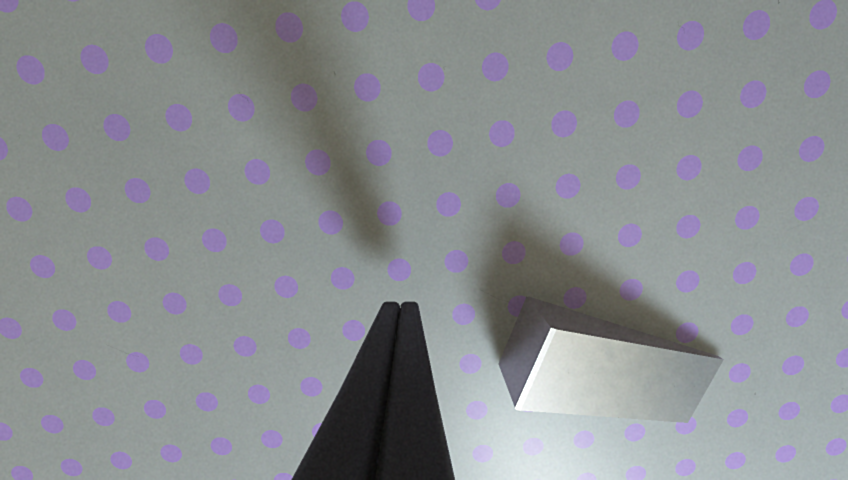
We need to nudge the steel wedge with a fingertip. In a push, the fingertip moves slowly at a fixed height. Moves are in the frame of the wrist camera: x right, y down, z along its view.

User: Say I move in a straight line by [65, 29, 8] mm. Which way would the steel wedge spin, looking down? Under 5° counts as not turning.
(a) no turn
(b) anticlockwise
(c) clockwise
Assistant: b

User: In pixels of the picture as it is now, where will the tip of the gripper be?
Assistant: [561, 382]

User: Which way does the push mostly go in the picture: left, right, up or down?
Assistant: right

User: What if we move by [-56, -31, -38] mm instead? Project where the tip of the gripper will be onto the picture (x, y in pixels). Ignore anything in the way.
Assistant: [194, 231]

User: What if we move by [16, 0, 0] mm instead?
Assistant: [440, 314]

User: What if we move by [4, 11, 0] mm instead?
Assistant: [410, 342]

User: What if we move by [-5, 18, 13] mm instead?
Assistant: [389, 350]
